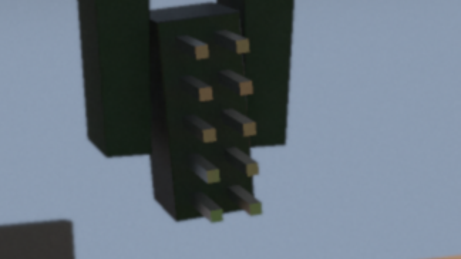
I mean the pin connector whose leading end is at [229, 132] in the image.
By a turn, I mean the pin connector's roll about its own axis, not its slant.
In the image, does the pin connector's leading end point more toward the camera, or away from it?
toward

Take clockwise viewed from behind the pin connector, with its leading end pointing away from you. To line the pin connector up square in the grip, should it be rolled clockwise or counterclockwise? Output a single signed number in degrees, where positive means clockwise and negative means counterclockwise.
-5

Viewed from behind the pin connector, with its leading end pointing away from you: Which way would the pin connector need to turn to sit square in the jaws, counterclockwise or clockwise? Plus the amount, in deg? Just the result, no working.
counterclockwise, 5°

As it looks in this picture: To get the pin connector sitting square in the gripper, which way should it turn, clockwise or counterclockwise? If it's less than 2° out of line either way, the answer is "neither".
clockwise
